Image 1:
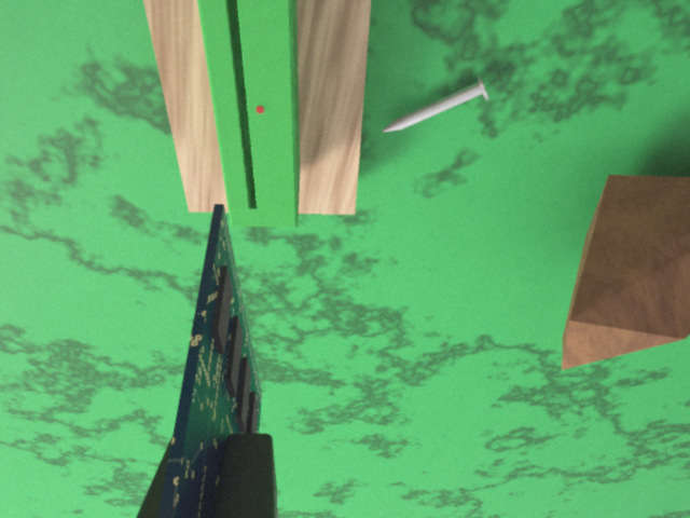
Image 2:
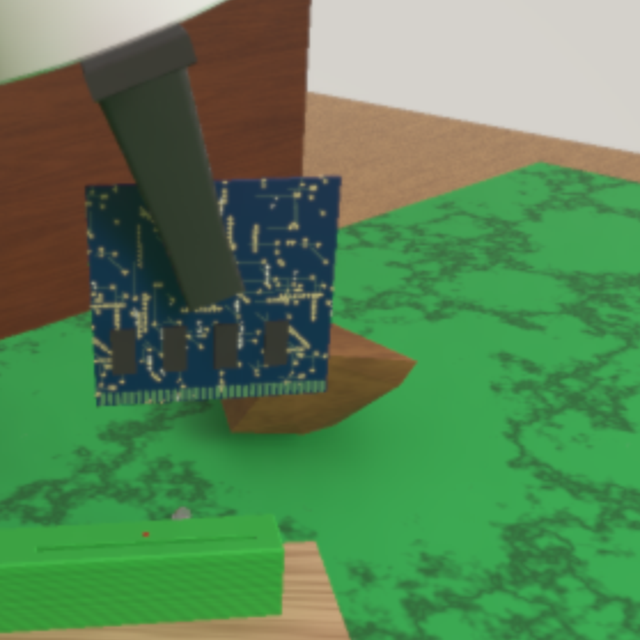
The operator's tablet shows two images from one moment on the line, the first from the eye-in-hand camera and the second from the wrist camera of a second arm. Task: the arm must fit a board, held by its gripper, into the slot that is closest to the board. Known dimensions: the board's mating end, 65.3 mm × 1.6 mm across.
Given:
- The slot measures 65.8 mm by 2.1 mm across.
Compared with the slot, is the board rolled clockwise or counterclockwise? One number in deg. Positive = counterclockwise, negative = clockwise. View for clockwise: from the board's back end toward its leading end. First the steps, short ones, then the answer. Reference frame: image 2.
Across its leading end, its midline runs from (100, 405) to (321, 391)
Matched to the slot, that would run from (100, 403) to (322, 393)
So it's rolled about 2° counterclockwise
Answer: 2

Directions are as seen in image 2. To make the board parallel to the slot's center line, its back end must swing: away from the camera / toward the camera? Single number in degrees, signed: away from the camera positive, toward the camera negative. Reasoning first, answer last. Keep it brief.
Leading end at (212, 398)
50 mm back along its center line: (214, 225)
If it were straight, that would be at (214, 225)
The difference has a component of 0.0 px away from the camera
At about 1.21 px/mm, that's 0.0 / 1.21 = 0.0 mm
Its back end leans asin(0.0 / 50) = 0° that way
Answer: 0

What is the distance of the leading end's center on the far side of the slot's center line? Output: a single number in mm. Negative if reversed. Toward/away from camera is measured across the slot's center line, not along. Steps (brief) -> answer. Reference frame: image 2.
Image 2: leading end at (212, 398), slot at (146, 542)
Image 1: leading end at (243, 316), slot at (242, 108)
Let g be the gap along the axis, d the offset away from image 2's camera, and s the offset to the right in image 2
s ≈ 19.3 mm
In image 2 it looks 39.8 mm out along the axis: 0.82 g + 0.58 d - 0.02 s = 39.8
In image 1 it looks 6.7 mm across the axis (right is positive): 0.99 d + 0.13 s = 6.7
Solving: g = 46.0 mm, d = 4.2 mm
Answer: 4.2
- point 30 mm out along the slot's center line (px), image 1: (229, 194)
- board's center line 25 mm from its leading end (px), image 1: (230, 427)
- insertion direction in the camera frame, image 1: [-0.02, -0.75, 0.66]
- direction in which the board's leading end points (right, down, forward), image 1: [-0.02, -0.75, 0.66]
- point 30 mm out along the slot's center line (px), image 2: (144, 456)
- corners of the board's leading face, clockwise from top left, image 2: (100, 404), (320, 390), (322, 392), (100, 406)
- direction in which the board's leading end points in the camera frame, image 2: [0.00, 0.87, 0.49]
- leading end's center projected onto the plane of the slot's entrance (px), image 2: (210, 534)
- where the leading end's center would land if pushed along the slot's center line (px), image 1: (259, 172)
